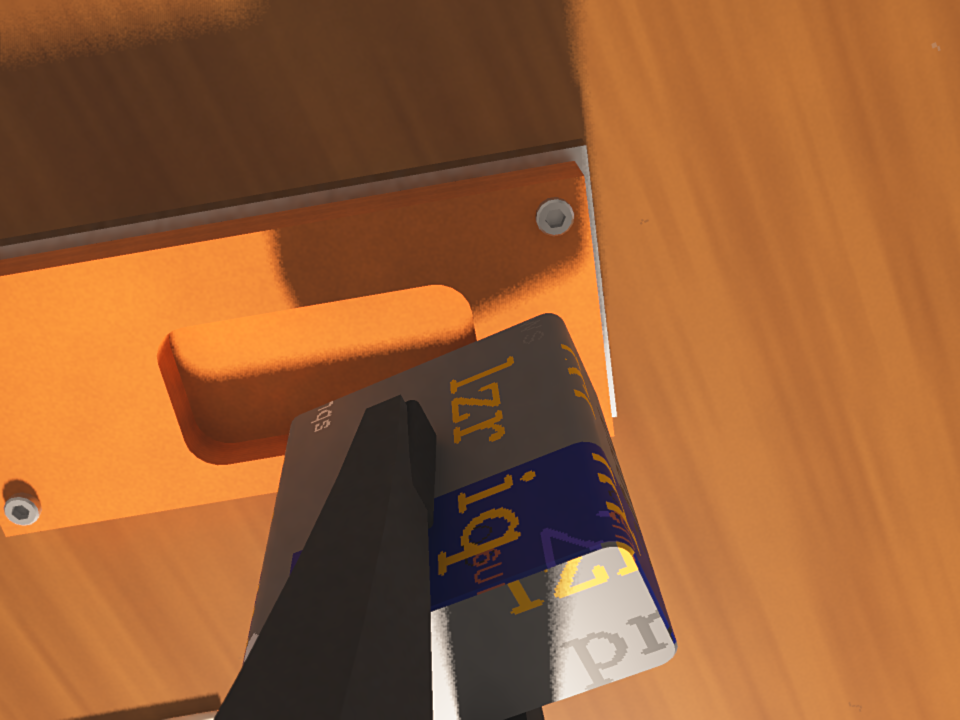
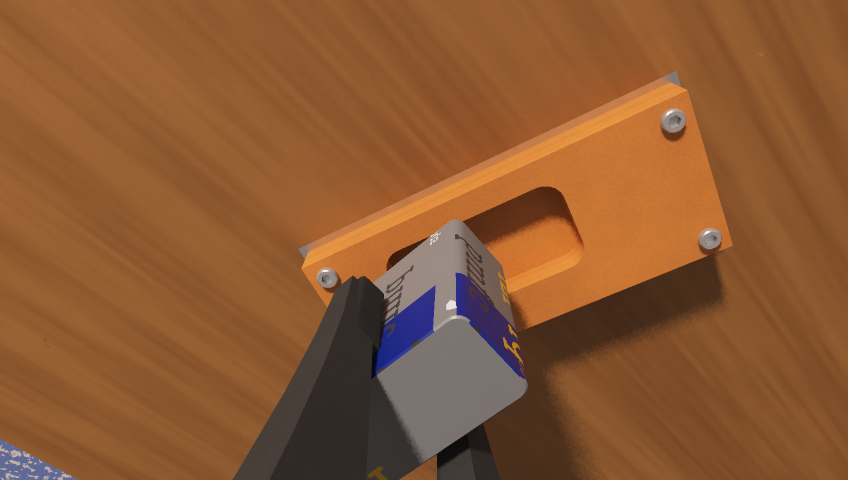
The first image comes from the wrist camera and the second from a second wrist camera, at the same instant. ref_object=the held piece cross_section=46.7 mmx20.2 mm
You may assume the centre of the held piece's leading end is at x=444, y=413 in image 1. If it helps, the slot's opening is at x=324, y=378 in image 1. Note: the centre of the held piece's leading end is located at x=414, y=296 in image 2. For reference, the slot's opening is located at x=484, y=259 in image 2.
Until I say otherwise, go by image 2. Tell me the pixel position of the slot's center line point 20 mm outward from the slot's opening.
x=492, y=296

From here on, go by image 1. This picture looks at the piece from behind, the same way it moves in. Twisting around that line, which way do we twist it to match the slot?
Clockwise.

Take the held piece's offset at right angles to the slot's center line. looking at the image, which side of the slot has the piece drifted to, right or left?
right

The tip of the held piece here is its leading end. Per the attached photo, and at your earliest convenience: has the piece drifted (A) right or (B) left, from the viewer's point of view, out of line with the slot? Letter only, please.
A

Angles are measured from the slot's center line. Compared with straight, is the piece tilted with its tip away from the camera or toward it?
It's tilted with its tip toward the camera.

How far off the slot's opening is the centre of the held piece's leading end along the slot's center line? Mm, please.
12 mm

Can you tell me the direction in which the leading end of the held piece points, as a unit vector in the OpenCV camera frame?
[-0.06, -0.50, 0.86]

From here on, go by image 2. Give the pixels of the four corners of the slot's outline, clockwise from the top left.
x=378, y=259, x=556, y=178, x=590, y=259, x=421, y=330

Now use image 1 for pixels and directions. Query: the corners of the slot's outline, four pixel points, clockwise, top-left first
x=147, y=333, x=465, y=279, x=491, y=420, x=194, y=470

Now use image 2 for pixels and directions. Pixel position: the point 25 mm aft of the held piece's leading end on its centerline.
x=407, y=345

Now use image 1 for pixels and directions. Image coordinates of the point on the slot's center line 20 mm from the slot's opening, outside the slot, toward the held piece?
x=310, y=436

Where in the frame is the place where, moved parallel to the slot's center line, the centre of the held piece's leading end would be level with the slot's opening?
x=443, y=381

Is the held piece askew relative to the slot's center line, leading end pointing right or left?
Left

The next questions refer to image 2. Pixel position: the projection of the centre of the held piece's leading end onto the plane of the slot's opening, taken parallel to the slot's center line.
x=415, y=275

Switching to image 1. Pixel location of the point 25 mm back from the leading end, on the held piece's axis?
x=450, y=514

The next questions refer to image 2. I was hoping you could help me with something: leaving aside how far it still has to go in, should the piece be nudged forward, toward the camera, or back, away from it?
forward

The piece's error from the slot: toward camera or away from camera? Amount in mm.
Away from camera, 3 mm.

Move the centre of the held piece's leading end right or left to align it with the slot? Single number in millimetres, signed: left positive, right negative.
-20

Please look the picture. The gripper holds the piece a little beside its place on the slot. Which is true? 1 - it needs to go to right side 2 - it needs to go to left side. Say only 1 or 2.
1
